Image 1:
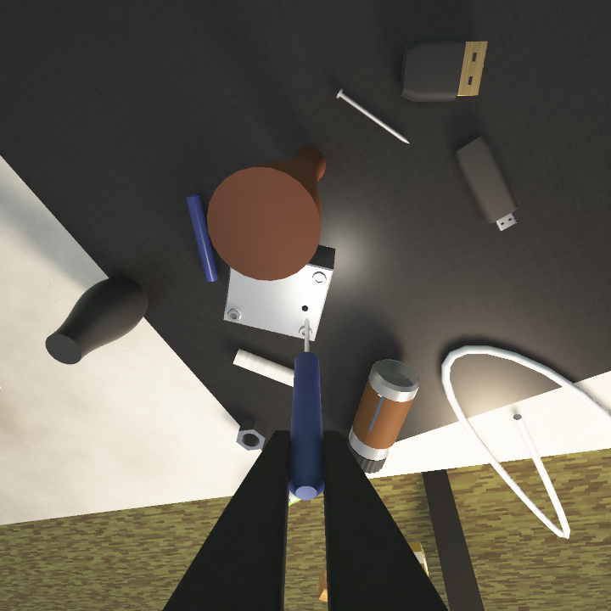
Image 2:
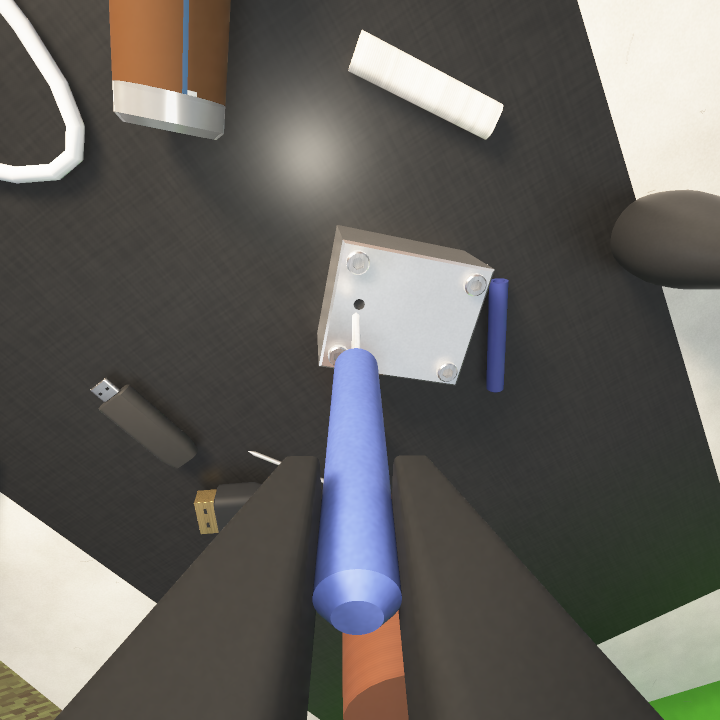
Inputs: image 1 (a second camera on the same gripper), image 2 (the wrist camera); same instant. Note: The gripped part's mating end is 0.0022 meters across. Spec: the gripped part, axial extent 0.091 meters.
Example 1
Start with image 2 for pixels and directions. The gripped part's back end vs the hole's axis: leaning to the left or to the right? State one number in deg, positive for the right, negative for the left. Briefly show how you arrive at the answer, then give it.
Tip at (355, 313)
50 mm back along its center line: (356, 404)
If it were straight, that would be at (382, 400)
The difference has a component of 25.6 px to the left
At about 5.35 px/mm, that's 25.6 / 5.35 = 4.8 mm
Its back end leans asin(4.8 / 50) = 6° that way, so its tip points to the right
Answer: -6

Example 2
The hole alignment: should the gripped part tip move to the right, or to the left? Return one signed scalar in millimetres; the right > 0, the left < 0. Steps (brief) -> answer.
Tip at (355, 313), hole at (359, 304)
Gap along the axis ≈ 8.8 mm
Pushed straight in, it lands at (353, 303)
Its miss has a component of 5.6 px to the left
Scale that way ≈ 3.24 px/mm
Offset = 5.6 / 3.24 = 1.7 mm
Answer: 1.7
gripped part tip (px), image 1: (307, 317)
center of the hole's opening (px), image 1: (305, 308)
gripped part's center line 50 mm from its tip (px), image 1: (306, 386)
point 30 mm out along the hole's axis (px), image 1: (297, 341)
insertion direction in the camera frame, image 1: [0.10, -0.46, 0.88]
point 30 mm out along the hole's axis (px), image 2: (371, 342)
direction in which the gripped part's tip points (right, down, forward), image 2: [-0.01, -0.44, 0.90]
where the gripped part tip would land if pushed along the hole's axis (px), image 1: (308, 309)

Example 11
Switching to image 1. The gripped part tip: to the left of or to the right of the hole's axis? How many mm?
right, 1.9 mm

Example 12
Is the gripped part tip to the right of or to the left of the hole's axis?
right
